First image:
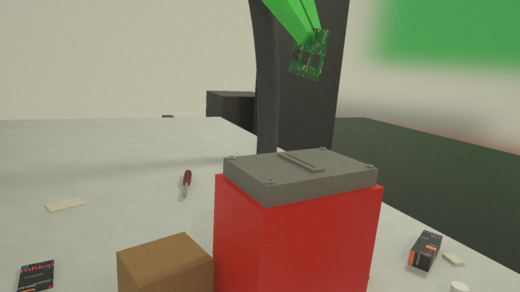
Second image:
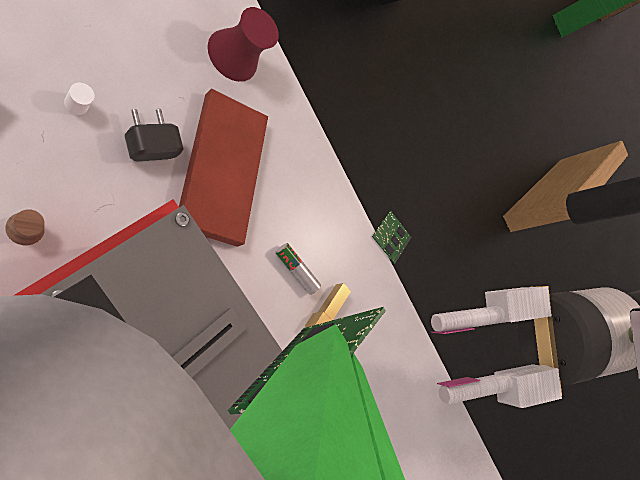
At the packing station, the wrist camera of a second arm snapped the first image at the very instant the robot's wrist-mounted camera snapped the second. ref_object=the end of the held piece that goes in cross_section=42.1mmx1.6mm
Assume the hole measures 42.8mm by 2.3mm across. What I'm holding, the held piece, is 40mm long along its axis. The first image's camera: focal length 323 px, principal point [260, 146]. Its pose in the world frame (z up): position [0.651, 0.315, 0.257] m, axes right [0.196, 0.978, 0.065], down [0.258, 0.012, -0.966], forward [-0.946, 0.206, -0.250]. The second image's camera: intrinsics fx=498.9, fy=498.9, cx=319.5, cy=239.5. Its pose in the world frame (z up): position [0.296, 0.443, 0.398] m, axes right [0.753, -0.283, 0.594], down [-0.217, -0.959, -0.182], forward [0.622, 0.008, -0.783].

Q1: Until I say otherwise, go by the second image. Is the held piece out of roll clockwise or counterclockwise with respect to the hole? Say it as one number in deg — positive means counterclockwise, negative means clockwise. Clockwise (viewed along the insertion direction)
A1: -1
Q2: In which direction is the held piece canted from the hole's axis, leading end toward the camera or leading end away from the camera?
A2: Toward
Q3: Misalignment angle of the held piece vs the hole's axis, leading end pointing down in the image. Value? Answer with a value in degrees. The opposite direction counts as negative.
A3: +7
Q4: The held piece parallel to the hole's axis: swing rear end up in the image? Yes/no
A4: No
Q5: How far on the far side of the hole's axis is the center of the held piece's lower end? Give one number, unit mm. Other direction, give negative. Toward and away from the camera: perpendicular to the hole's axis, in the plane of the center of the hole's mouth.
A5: -5.5
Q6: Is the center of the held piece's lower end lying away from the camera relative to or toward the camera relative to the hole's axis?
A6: Toward
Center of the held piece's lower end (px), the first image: [302, 76]
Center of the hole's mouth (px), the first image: [299, 160]
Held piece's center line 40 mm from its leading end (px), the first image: [313, 27]
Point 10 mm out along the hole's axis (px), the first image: [301, 149]
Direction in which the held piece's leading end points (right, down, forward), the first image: [-0.17, 0.93, 0.33]
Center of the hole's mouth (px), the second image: [198, 353]
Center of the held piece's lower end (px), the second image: [269, 367]
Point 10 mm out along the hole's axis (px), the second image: [207, 353]
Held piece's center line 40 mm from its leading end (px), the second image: [351, 351]
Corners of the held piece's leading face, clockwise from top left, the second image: [303, 328], [305, 331], [230, 414], [227, 410]
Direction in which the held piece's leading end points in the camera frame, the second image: [-0.65, 0.29, 0.71]
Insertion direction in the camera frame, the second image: [-0.59, 0.18, 0.78]
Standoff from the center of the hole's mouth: 73.7 mm
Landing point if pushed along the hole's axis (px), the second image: [186, 364]
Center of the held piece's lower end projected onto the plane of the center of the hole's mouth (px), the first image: [294, 158]
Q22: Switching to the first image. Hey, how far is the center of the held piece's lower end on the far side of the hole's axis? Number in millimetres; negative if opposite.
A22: +5.7
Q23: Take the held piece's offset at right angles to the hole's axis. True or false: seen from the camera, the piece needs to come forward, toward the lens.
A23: True
